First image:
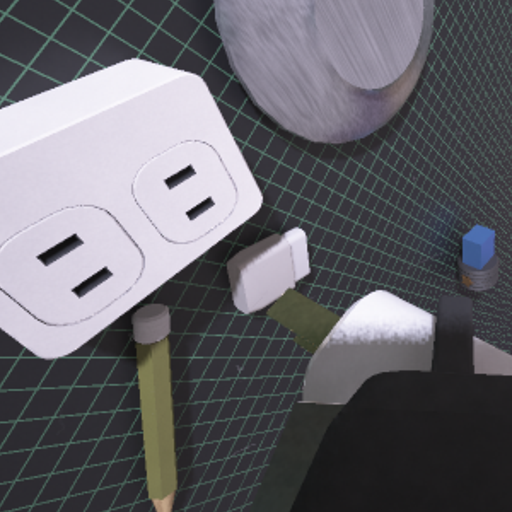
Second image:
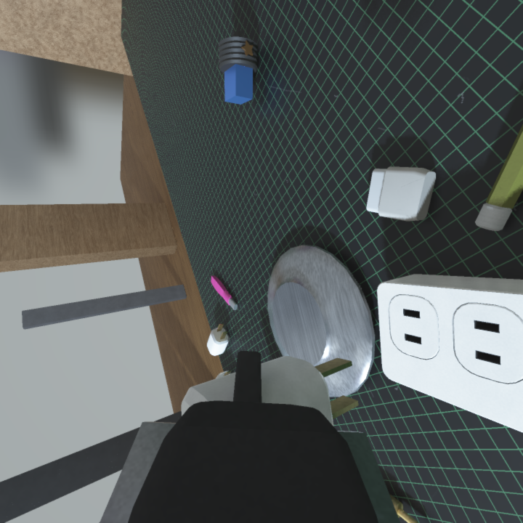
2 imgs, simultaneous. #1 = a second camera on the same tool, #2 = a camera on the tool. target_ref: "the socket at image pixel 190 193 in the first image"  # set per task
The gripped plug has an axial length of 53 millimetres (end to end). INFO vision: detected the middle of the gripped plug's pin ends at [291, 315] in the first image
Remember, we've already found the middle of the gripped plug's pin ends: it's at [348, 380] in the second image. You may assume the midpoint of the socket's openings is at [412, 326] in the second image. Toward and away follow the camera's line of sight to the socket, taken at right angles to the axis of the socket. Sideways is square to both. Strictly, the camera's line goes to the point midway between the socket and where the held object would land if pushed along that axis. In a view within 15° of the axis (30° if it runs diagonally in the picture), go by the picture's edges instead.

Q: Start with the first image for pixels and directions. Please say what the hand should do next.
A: Turn the gripped plug 8° clockwise, as seen from its rear end. Shift the gripped plug 0.0138 m toward the top of the picture and 0.0057 m to the far side. Then push it straight in.

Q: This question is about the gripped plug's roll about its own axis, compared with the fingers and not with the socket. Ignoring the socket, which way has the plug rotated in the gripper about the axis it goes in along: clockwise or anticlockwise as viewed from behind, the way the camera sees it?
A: anticlockwise

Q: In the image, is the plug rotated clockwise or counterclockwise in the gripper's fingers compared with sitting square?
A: counterclockwise

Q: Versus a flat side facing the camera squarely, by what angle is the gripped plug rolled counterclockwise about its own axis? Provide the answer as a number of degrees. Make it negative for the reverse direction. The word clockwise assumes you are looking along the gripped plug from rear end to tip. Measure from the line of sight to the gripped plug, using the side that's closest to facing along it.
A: -9

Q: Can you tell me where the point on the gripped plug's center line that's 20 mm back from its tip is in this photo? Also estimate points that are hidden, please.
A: [361, 358]

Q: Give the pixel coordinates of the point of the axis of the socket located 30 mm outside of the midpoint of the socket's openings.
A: [254, 223]

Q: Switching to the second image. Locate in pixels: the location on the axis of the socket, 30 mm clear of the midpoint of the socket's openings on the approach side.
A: [372, 342]

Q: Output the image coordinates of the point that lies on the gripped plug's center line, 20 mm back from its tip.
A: [302, 401]

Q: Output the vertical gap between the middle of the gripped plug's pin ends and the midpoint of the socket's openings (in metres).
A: 0.0624 m

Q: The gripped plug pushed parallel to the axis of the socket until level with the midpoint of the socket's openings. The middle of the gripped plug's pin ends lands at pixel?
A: [444, 333]

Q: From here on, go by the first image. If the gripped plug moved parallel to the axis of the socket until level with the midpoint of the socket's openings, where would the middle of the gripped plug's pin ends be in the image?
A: [140, 225]
